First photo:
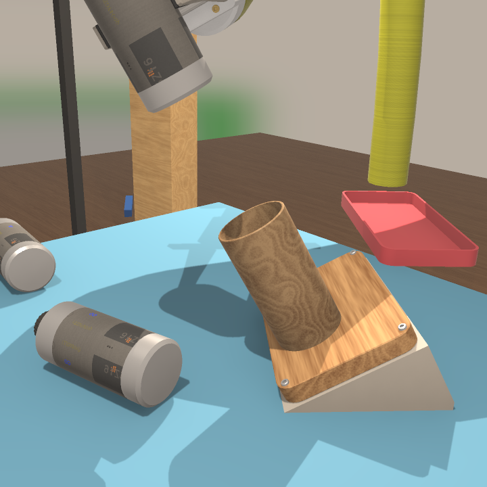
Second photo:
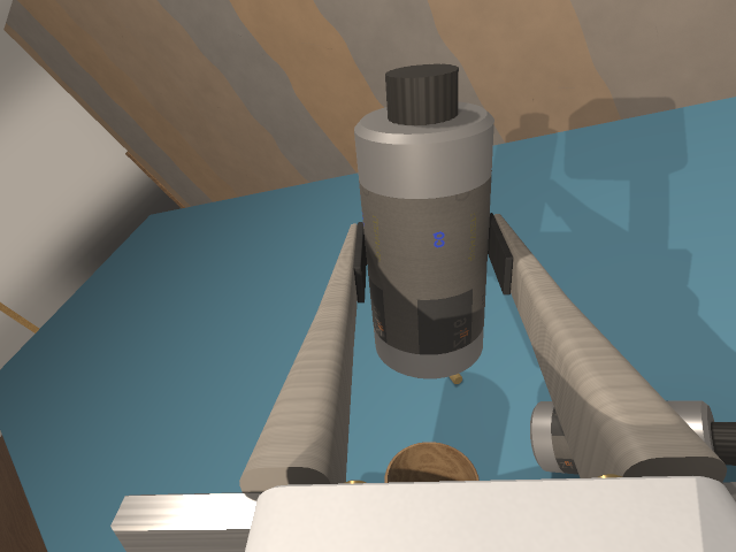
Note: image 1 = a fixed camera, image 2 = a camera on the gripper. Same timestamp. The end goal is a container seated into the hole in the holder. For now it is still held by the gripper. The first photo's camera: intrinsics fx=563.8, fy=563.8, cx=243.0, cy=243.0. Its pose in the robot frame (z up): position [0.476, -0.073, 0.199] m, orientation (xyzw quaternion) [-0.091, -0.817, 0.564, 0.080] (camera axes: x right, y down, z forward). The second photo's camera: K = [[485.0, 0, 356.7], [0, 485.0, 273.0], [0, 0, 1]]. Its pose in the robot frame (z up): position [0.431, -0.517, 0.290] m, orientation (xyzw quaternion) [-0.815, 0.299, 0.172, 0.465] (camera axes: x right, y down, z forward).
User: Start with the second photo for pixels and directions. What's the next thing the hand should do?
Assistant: It's lined up and straight, so guide it straight in.
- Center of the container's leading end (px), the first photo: (182, 96)
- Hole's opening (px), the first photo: (250, 220)
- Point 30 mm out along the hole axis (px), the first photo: (226, 175)
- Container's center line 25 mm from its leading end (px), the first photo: (158, 52)
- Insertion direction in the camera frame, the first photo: [0.46, 0.82, 0.34]
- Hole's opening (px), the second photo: (431, 479)
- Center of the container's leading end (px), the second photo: (428, 345)
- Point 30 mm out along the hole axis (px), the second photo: (430, 435)
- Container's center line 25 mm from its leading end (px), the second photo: (426, 289)
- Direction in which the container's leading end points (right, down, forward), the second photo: [0.10, 0.85, 0.52]
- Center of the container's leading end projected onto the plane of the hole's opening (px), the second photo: (431, 479)
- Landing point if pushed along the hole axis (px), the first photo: (250, 220)
